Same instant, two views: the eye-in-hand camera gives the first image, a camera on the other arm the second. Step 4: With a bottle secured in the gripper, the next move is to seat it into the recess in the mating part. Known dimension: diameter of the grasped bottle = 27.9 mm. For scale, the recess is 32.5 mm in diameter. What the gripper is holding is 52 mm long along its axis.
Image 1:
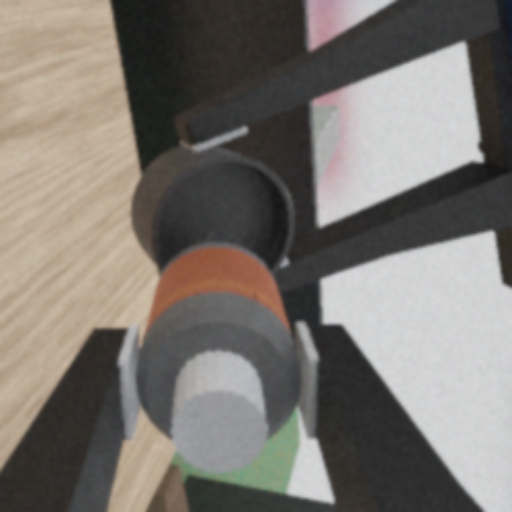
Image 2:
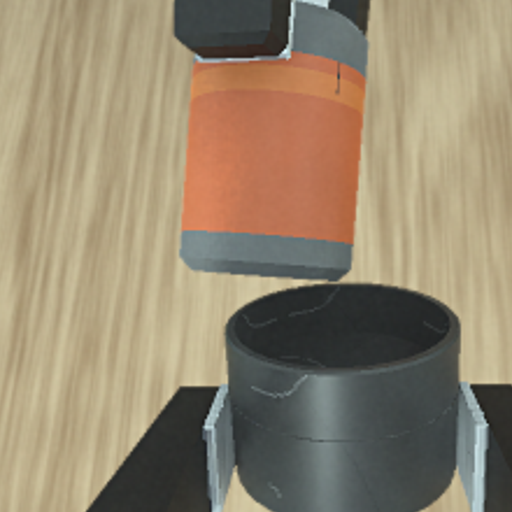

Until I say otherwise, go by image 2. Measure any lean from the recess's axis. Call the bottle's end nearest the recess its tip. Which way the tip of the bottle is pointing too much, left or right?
It points too much to the left.
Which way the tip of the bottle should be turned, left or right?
It should be turned to the right.
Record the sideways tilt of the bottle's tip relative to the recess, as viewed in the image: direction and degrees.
Left, 7°
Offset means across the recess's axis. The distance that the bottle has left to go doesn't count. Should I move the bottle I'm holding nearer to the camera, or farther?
I should move it nearer.
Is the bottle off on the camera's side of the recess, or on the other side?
the other side
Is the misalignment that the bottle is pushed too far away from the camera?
Yes
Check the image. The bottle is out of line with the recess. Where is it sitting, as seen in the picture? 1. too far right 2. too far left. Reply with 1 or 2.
2
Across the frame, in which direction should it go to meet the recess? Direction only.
right
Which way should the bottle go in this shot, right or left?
It should go right.
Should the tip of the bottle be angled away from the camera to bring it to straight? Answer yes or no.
yes
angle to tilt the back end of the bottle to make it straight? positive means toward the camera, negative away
+18°
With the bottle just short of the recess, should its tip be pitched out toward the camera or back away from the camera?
Back away from the camera
